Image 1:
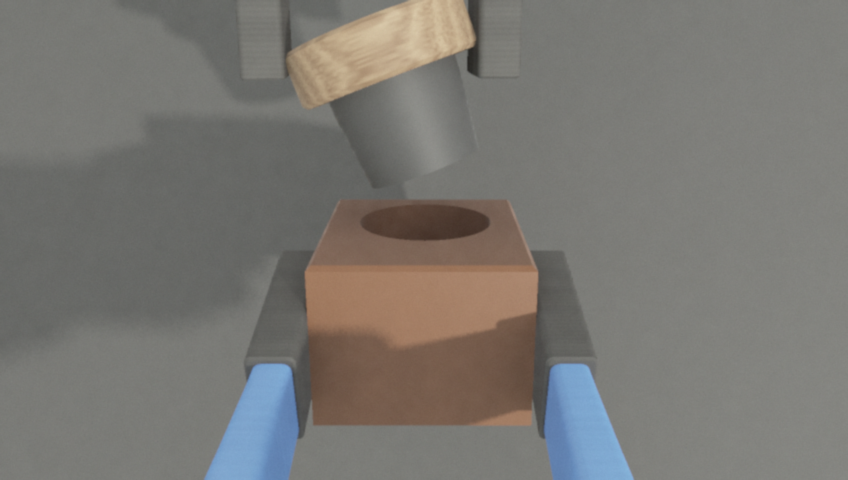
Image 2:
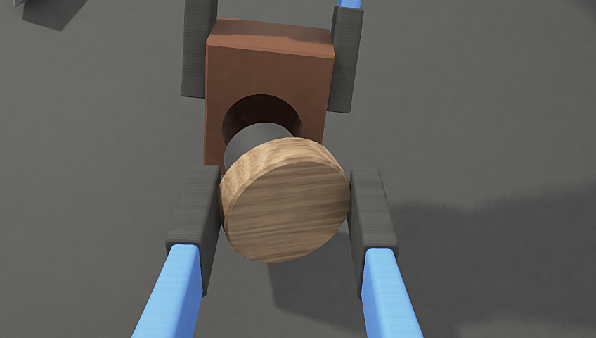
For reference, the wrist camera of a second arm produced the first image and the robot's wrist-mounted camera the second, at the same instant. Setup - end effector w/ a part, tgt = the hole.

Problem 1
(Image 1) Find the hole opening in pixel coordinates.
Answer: [425, 221]
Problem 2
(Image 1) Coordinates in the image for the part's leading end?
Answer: [424, 167]
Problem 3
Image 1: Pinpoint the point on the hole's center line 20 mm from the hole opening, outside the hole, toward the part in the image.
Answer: [425, 139]
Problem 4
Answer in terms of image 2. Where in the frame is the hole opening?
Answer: [262, 132]
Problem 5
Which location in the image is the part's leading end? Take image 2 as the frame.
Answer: [260, 154]
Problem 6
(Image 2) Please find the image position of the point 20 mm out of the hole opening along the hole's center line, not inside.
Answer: [259, 156]
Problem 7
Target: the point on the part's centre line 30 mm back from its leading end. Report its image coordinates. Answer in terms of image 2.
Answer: [285, 204]
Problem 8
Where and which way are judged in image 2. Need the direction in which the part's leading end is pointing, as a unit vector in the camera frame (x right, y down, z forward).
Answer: [-0.35, -0.57, 0.75]
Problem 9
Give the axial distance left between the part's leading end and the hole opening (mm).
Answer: 12.7 mm
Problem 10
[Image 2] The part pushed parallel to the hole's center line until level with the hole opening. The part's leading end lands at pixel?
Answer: [262, 138]
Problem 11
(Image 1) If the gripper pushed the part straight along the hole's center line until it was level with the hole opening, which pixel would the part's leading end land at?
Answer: [425, 217]
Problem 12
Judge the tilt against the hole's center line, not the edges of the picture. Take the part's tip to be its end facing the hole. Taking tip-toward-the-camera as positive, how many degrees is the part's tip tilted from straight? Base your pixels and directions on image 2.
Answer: 3.9 degrees
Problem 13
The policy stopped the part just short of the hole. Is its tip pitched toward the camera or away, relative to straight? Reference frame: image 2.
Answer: Its tip is pitched toward the camera.
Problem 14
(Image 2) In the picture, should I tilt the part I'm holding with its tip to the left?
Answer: No
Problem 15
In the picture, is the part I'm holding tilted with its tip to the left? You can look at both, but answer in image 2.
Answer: Yes
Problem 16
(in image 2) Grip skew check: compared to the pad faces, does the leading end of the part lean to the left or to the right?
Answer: left
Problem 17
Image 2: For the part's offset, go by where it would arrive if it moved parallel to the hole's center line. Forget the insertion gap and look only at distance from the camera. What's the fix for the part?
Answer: Move it toward the camera.
